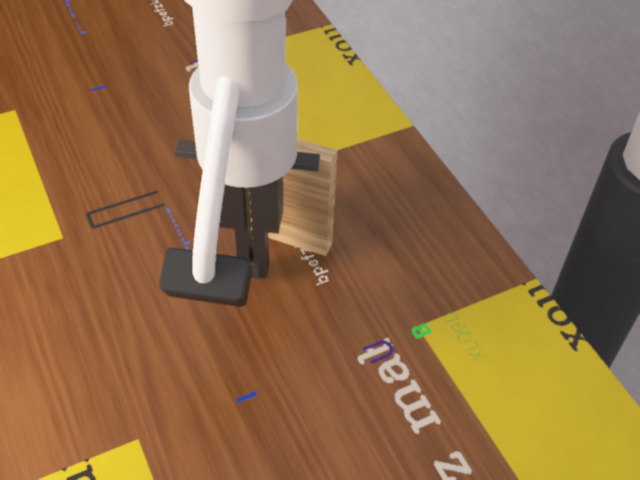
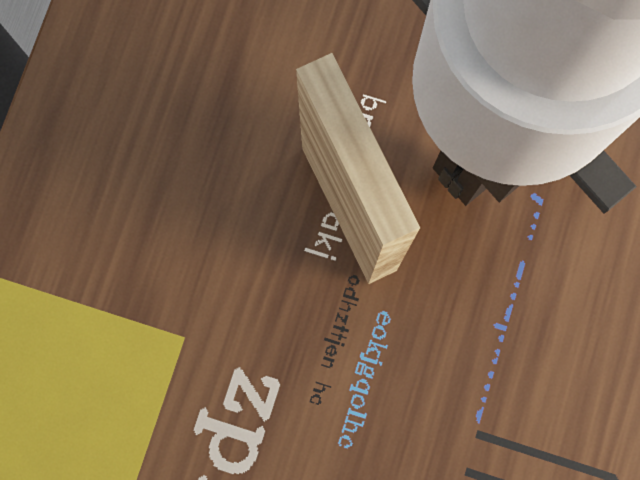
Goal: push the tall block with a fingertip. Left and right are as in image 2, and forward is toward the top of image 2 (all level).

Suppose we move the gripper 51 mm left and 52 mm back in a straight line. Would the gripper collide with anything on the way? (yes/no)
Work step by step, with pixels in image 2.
Path of the gripper's tip: (461, 177) to (346, 292)
Height above the table: 11 mm to 11 mm
After 28 mm, a finger hits the tall block at (376, 141).
Answer: yes
